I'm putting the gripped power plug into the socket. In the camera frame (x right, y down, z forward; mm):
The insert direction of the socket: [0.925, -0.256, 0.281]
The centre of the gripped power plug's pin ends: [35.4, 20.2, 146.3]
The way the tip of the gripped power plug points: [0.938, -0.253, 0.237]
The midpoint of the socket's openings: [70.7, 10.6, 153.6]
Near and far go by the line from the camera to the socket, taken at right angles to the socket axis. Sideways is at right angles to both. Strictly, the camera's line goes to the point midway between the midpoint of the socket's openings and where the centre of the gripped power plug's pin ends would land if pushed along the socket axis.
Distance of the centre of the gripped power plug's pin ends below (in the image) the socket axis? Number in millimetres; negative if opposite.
-1
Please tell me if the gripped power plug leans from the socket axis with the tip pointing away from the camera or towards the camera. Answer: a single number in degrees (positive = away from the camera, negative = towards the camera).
-2
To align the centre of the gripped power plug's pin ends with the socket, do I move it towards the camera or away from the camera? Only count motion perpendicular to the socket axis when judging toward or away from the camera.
Towards
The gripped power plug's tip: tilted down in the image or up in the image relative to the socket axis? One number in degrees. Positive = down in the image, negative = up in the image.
1
